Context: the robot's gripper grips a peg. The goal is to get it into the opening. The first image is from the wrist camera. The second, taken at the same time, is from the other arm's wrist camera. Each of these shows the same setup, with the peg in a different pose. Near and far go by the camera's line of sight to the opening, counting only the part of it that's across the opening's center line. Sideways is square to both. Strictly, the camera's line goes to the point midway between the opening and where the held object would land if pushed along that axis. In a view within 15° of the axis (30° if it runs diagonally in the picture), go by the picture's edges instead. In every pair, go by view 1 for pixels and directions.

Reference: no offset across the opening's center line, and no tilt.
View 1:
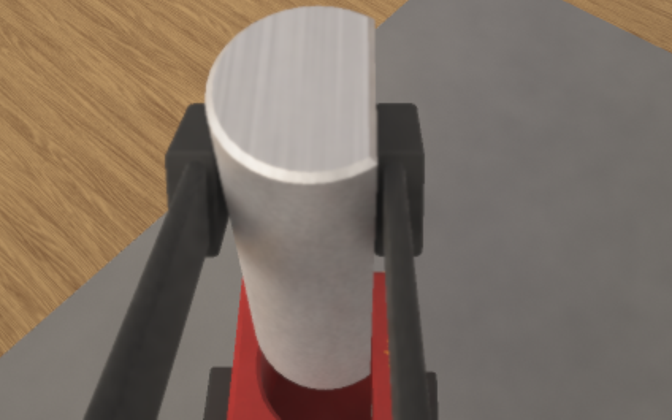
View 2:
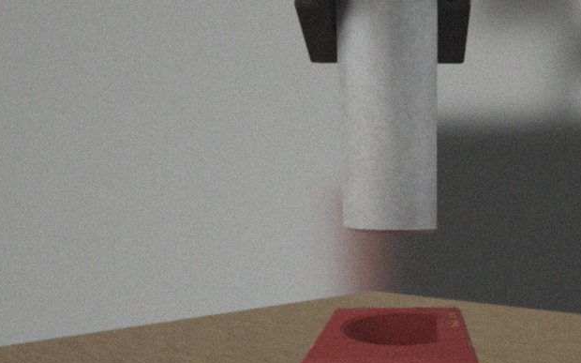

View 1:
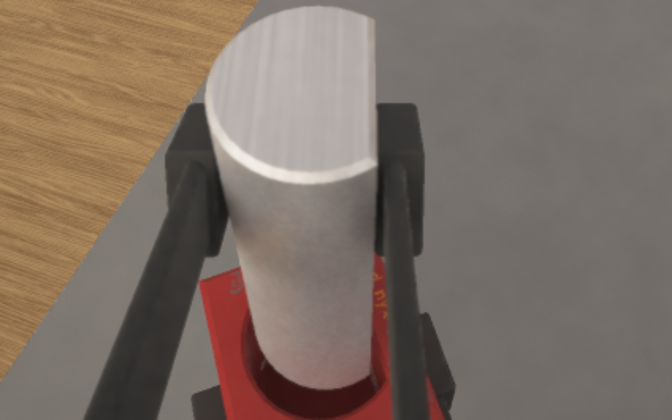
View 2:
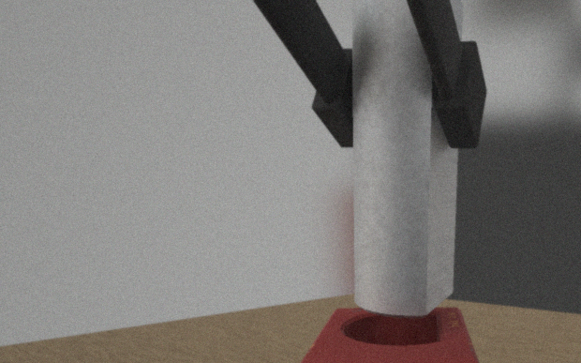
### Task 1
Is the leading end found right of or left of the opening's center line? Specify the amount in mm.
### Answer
right, 2 mm
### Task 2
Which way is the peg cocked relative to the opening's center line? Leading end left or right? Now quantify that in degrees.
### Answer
left, 2°
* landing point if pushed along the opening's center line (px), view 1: (329,323)

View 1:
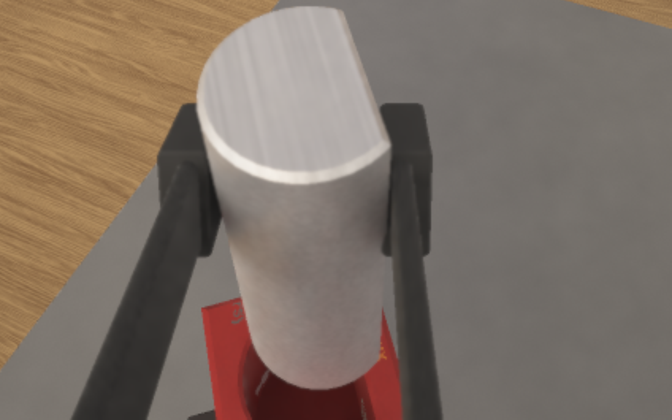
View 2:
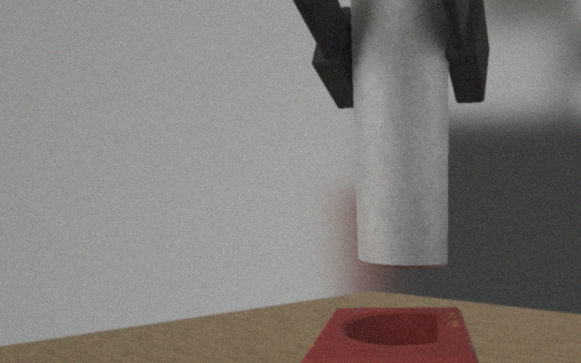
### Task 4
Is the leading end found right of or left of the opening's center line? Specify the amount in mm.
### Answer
right, 2 mm
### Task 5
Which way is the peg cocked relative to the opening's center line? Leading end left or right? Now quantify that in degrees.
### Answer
0°
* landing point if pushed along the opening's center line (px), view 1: (324,342)

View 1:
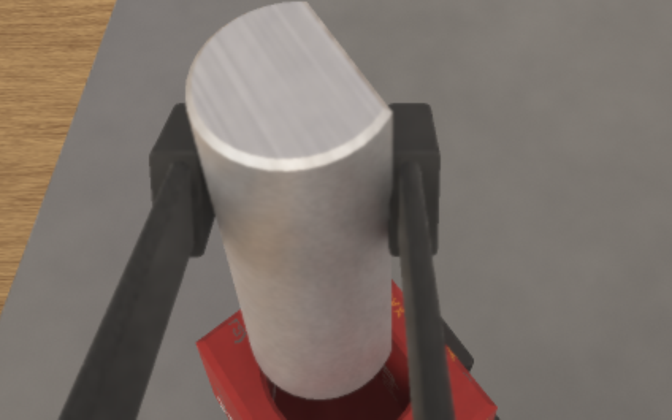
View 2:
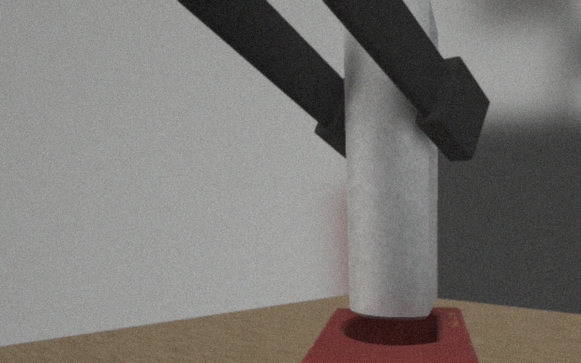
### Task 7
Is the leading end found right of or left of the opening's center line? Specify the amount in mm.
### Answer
left, 4 mm
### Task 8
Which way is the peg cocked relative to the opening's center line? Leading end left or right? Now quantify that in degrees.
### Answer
right, 1°
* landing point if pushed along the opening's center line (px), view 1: (323,326)

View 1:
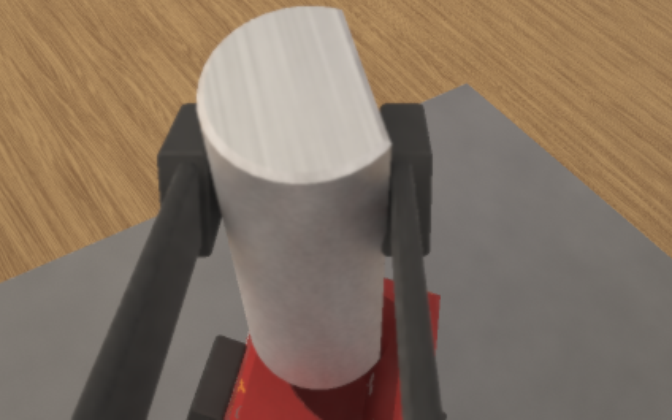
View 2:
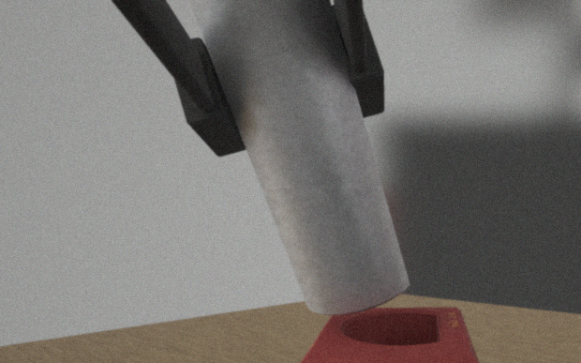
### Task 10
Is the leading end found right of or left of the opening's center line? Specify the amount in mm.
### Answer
left, 11 mm
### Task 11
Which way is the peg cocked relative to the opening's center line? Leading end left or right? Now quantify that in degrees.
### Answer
right, 10°
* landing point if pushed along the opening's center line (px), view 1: (309,338)

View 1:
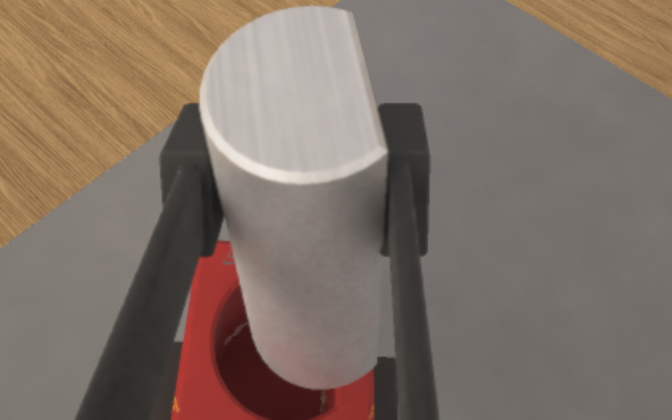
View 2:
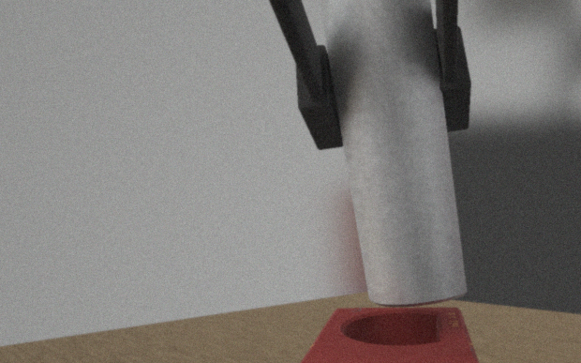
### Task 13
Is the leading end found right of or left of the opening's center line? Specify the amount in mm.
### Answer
right, 6 mm
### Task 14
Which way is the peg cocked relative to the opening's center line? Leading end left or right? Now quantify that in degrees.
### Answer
right, 8°
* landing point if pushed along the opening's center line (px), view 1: (319,328)
